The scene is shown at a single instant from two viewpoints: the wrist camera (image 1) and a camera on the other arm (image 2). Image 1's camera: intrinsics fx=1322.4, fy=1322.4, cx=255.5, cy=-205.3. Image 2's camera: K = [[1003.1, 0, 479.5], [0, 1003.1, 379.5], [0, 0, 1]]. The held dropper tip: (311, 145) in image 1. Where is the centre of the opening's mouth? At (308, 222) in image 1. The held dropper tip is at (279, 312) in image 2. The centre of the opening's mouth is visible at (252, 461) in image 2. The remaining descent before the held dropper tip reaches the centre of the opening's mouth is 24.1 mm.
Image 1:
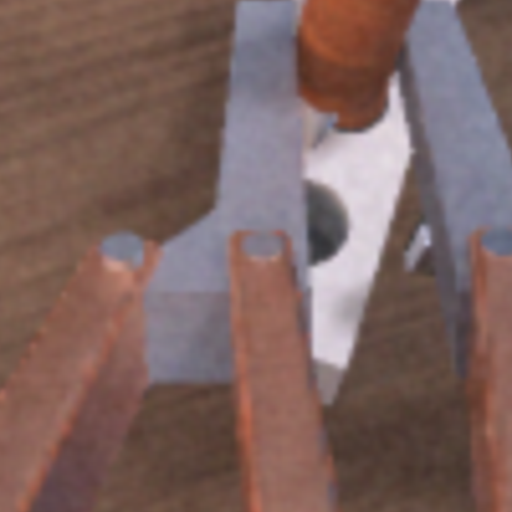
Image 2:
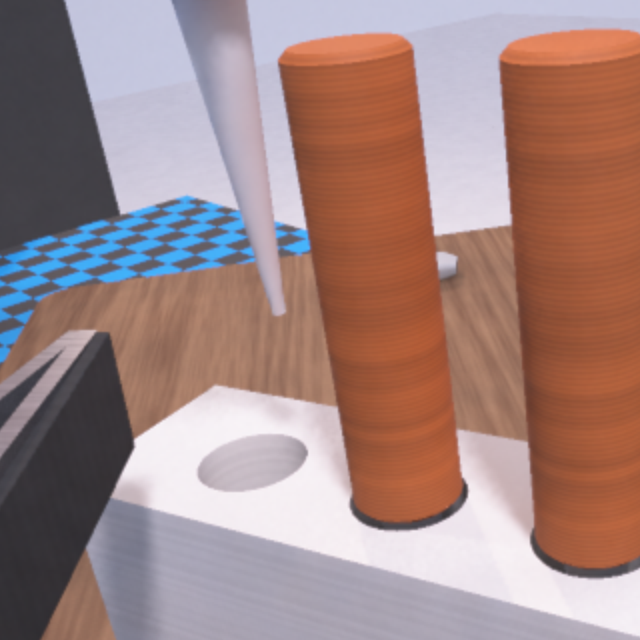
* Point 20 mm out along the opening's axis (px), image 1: (310, 198)
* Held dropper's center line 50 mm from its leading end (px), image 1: (341, 56)
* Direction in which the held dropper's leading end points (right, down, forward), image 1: [-0.05, 0.50, 0.86]
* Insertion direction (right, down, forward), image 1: [0.01, 0.50, 0.86]
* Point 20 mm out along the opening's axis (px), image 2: (225, 340)
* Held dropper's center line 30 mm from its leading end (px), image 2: (230, 93)
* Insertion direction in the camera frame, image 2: [0.09, 0.89, 0.45]
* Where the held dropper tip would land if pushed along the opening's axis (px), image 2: (308, 461)
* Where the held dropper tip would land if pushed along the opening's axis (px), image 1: (308, 177)

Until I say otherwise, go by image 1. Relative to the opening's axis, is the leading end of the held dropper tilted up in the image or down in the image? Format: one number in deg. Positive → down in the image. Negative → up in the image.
0

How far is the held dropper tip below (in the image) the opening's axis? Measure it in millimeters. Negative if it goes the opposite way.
-8.7

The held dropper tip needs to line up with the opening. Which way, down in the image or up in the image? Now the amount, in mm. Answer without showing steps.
Down, 8.7 mm

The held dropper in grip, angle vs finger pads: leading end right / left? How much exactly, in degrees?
Left, 4°
